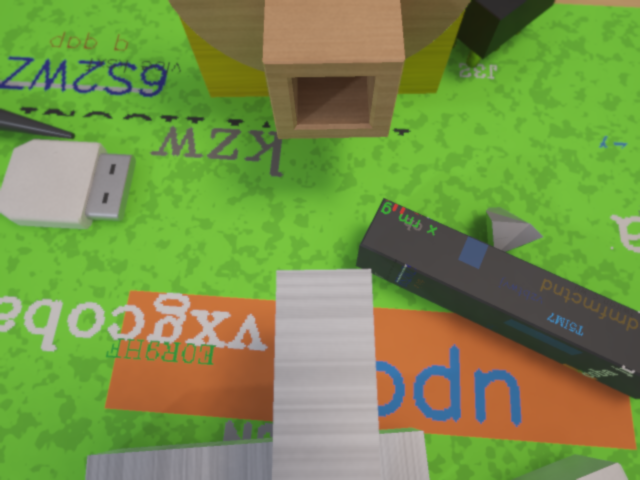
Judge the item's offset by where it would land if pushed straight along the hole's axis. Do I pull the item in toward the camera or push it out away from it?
Pull it in toward the camera, 1 mm.
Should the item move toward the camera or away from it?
toward
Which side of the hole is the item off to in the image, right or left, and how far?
Left, 3 mm
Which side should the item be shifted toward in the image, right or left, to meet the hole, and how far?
Right, 3 mm
